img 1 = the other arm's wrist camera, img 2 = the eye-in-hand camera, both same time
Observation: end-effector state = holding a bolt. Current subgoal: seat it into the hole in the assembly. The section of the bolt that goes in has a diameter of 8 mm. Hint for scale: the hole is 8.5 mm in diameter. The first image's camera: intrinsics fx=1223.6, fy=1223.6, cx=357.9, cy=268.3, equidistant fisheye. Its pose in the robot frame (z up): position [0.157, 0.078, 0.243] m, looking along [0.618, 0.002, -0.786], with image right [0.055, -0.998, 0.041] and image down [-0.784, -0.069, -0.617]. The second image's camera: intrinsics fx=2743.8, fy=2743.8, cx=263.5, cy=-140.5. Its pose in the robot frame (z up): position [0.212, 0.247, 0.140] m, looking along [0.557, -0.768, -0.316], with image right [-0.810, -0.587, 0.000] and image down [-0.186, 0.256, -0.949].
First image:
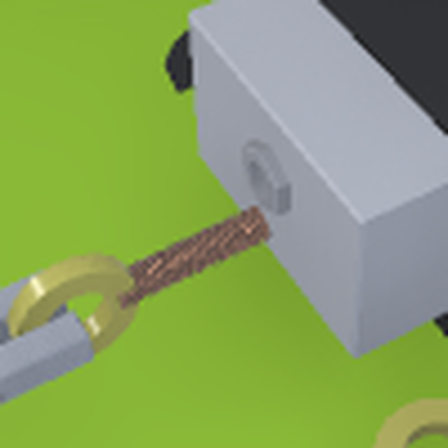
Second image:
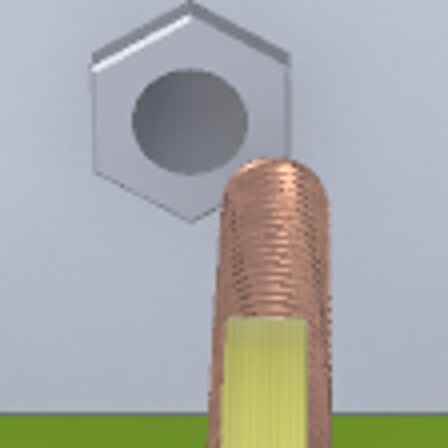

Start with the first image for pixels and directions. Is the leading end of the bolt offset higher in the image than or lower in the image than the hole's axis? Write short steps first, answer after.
Tip at (261, 222), hole at (259, 180)
Gap along the axis ≈ 3.1 mm
Pushed straight in, it lands at (274, 216)
Its miss has a component of 38.9 px down in the image
Scale that way ≈ 4.87 px/mm
Offset = 38.9 / 4.87 = 8.0 mm
So: lower
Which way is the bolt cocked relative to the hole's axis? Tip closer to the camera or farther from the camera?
closer
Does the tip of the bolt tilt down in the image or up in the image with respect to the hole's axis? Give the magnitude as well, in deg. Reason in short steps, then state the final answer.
Tip at (261, 222)
30 mm back along its center line: (130, 285)
If it were straight, that would be at (130, 282)
The difference has a component of 2.6 px down in the image
At about 5.05 px/mm, that's 2.6 / 5.05 = 0.5 mm
Its back end leans asin(0.5 / 30) = 1° that way, so its tip points up in the image
So: 1° up
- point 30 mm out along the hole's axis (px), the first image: (127, 239)
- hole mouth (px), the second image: (190, 122)
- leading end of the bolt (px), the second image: (275, 202)
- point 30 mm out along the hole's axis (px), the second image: (178, 316)
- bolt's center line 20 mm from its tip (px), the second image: (271, 347)
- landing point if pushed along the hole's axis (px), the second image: (274, 184)
